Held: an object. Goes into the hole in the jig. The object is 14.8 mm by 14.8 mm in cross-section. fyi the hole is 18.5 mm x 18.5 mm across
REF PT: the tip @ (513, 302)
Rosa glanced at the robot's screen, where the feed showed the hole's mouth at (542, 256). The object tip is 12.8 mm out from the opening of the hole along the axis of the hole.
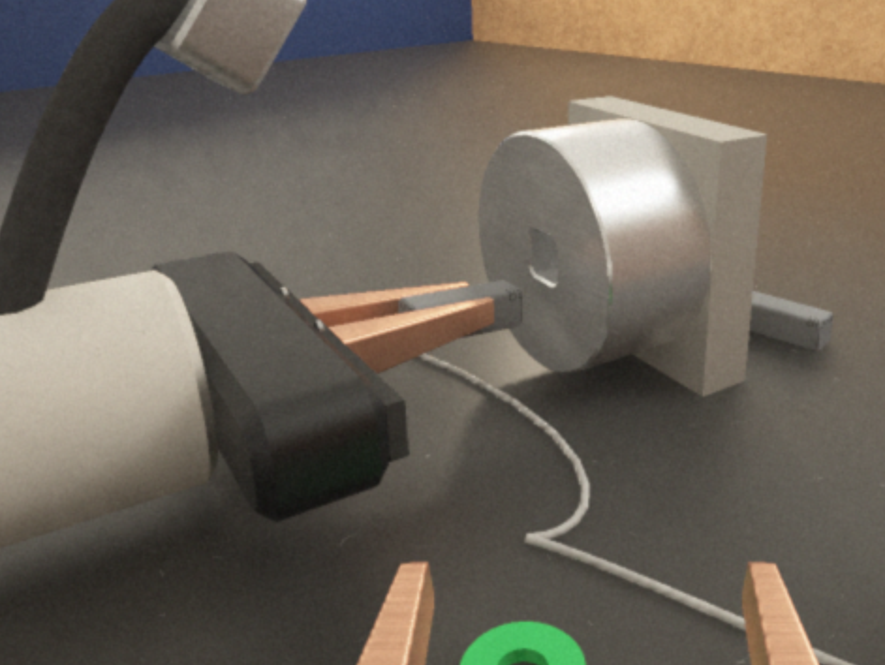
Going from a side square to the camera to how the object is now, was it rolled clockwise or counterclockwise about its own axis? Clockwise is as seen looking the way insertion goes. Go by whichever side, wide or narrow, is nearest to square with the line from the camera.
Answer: clockwise
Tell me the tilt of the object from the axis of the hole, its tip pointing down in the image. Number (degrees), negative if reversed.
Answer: 3
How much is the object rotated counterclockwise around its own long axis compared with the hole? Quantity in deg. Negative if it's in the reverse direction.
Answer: 1
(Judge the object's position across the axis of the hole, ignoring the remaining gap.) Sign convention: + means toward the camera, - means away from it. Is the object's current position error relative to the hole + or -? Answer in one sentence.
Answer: The error is -.
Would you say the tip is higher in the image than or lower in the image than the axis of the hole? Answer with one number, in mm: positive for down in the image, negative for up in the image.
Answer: 14
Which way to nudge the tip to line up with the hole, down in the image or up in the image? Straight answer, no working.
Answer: up
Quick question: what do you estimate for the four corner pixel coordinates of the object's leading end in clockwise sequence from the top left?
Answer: (504, 280), (522, 291), (521, 325), (504, 313)
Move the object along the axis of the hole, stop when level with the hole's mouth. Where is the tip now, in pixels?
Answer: (542, 295)
